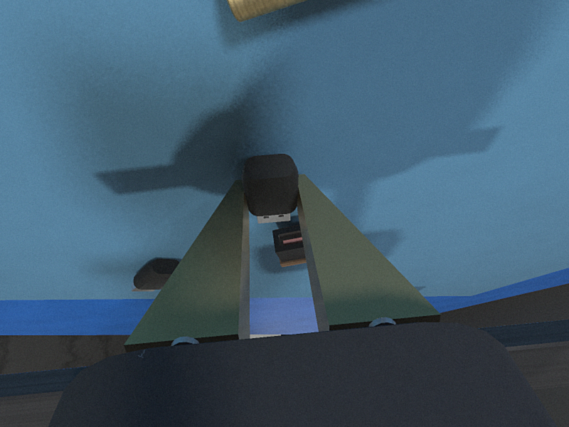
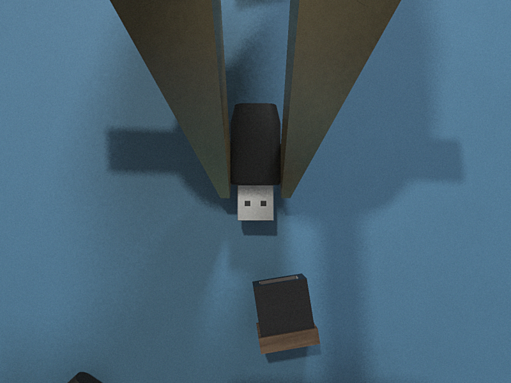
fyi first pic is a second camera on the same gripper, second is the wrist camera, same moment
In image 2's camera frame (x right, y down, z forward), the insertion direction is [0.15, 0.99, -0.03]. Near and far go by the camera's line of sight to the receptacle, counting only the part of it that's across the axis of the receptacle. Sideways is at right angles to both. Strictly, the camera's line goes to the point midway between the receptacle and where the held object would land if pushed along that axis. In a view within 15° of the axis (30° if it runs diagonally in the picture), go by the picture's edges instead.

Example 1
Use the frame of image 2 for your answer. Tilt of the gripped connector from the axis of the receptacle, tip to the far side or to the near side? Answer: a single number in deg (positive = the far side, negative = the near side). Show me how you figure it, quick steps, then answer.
Tip at [255, 220]
30 mm back along its center line: [255, 131]
If it were straight, that would be at [241, 132]
The difference has a component of 0.1 px to the far side
At about 0.55 px/mm, that's 0.1 / 0.55 = 0.2 mm
Its tail end leans asin(0.2 / 30) = 0° that way
=> 0

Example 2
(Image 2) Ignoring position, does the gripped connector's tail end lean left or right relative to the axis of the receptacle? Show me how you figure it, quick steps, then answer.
Tip at [255, 220]
30 mm back along its center line: [255, 131]
If it were straight, that would be at [241, 132]
The difference has a component of 13.6 px right
At about 2.96 px/mm, that's 13.6 / 2.96 = 4.6 mm
Its tail end leans asin(4.6 / 30) = 9° that way, so its tip points left
=> Right

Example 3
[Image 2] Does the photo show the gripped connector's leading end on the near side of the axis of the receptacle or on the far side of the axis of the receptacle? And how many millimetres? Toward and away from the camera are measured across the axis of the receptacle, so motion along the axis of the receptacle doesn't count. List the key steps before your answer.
Image 2: tip at [255, 220], receptacle at [278, 280]
Image 1: tip at [273, 216], receptacle at [294, 237]
Let g be the gap along the axis, d the offset away from image 2's camera, and s the offset to the right in image 2
s ≈ -4.5 mm
In image 2 it looks 20.4 mm out along the axis: 0.98 g + 0.2 d = 20.4
In image 1 it looks 10.1 mm out along the axis: 0.34 g + 0.89 d - 0.3 s = 10.1
Solving: g = 20.4 mm, d = 2.0 mm
=> 2.0 mm to the far side

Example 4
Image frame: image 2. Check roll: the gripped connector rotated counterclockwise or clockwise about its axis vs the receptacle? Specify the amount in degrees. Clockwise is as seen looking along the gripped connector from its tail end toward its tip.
3 degrees clockwise
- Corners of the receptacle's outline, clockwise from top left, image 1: [278, 234], [308, 228], [310, 240], [279, 246]
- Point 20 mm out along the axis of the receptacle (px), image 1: [286, 220]
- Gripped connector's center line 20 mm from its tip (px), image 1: [271, 193]
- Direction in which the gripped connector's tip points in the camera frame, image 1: [0.01, 0.38, 0.93]
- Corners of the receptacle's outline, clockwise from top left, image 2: [259, 281], [296, 275], [298, 278], [260, 284]
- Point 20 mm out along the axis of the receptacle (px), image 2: [269, 219]
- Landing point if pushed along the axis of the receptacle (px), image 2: [264, 280]
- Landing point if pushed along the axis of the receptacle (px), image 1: [282, 233]

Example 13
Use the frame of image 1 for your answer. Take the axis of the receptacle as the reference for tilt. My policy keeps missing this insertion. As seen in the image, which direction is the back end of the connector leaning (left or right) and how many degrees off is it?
Right, 8 degrees

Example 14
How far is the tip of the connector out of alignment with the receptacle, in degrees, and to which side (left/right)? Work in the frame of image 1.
8 degrees, left
